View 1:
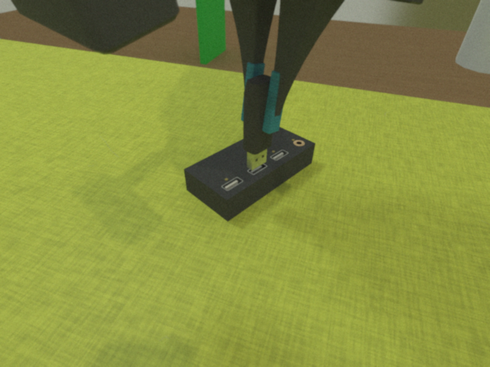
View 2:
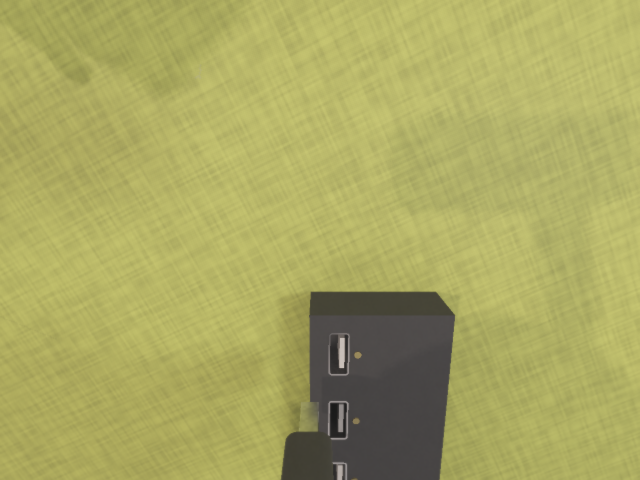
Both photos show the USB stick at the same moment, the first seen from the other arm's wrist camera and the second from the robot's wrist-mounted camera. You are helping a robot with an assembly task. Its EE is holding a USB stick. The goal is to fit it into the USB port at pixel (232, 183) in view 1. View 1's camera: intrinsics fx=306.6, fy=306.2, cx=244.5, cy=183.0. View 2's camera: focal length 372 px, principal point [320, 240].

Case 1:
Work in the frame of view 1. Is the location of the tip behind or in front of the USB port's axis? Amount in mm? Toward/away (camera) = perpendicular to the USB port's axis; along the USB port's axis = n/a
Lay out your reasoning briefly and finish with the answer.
View 1: tip at [256, 164], USB port at [232, 183]
View 2: tip at [310, 421], USB port at [339, 354]
Let g be the gap along the axis, d the offset away from view 1's camera, and s the offset to the right in view 1
s ≈ 14.0 mm
In view 1 it looks 10.9 mm out along the axis: 0.77 g + 0.64 d - 0.03 s = 10.9
In view 2 it looks -9.1 mm across the axis (right is positive): 0.63 d - 0.78 s = -9.1
Solving: g = 12.3 mm, d = 2.9 mm
Answer: 2.9 mm behind
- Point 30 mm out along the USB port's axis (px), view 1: [231, 140]
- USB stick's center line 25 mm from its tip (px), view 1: [258, 126]
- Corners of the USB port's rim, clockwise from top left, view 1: [221, 186], [237, 177], [242, 181], [227, 190]
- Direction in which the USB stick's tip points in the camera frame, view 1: [-0.02, 0.77, 0.64]
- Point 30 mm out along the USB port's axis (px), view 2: [346, 433]
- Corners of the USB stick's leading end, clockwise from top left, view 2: [301, 401], [318, 401], [318, 440], [301, 440]
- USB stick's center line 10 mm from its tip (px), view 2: [308, 451]
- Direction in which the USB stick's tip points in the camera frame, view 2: [0.00, -0.24, 0.97]
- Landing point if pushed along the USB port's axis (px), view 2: [311, 391]
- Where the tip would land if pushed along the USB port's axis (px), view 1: [255, 181]
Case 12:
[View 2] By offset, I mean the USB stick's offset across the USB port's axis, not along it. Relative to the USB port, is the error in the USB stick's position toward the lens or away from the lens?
Away from the lens
